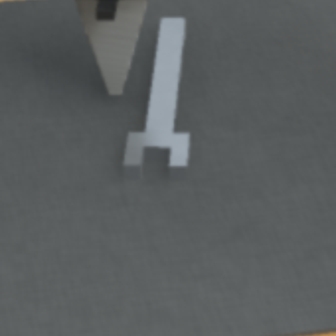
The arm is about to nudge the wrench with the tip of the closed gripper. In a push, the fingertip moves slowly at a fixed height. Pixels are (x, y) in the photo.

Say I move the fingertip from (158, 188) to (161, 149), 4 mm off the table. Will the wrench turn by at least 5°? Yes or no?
No
